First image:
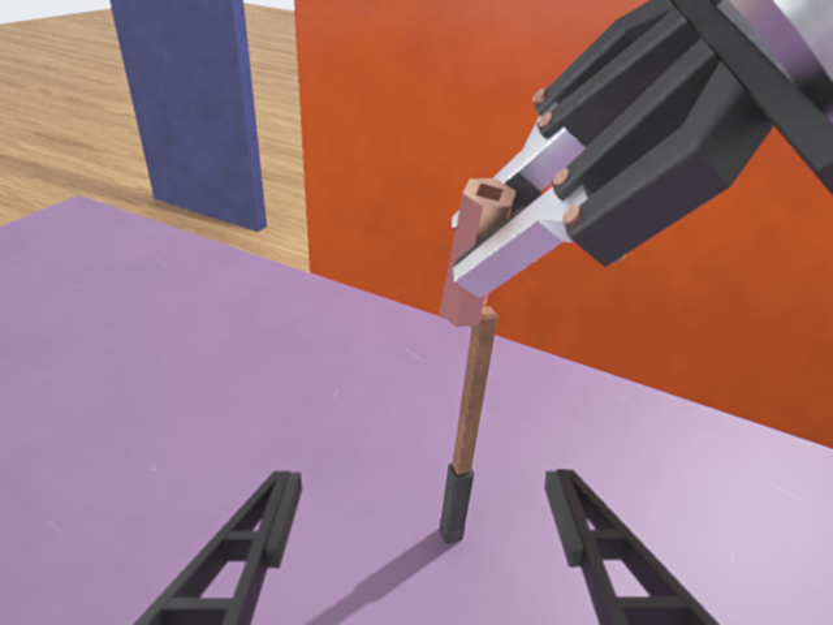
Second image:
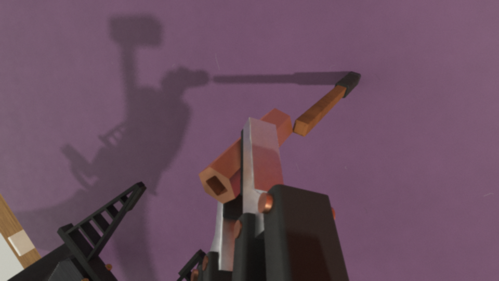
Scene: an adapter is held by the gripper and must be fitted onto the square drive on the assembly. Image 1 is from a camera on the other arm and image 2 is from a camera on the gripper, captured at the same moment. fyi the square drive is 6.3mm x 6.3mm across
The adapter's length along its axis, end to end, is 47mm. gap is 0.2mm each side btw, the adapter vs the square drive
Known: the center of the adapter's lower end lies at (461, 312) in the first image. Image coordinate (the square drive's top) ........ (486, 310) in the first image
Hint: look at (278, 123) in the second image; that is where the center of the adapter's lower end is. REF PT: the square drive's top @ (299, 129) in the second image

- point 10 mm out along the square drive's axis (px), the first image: (490, 286)
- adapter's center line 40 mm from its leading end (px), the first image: (484, 213)
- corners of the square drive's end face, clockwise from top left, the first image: (476, 307), (489, 305), (496, 313), (482, 316)
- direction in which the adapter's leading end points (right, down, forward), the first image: [-0.11, 0.70, 0.71]
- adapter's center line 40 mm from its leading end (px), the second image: (228, 173)
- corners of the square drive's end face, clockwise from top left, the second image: (295, 121), (306, 125), (303, 136), (292, 132)
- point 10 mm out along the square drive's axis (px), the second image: (291, 136)
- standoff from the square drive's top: 1.5 mm
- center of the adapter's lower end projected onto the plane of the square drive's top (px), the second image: (279, 122)
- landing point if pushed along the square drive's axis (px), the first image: (461, 316)
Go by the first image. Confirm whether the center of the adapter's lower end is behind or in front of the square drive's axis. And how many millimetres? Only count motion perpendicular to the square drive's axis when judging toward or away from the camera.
in front, 5.1 mm
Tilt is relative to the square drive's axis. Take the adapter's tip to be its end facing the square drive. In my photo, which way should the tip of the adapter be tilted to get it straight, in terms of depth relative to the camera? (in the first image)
Toward the camera
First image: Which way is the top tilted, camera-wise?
Toward the camera.
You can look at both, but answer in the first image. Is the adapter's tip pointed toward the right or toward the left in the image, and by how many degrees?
Toward the left, 4°
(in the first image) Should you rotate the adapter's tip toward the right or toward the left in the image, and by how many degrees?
Toward the right, 4°
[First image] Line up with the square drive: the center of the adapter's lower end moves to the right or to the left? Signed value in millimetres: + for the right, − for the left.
+8.1
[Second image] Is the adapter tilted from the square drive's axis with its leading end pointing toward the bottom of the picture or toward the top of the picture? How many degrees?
up, 9 degrees
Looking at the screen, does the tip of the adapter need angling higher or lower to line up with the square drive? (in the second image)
Lower
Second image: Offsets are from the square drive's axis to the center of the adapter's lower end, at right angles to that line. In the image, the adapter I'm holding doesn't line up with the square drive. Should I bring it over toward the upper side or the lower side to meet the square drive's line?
lower
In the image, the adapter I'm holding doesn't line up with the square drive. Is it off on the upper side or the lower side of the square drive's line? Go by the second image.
upper
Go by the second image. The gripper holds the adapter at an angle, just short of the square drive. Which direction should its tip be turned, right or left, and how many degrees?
Left, 2 degrees
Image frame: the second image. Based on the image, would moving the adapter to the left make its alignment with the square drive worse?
Yes
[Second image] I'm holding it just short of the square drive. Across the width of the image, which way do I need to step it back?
To the right.
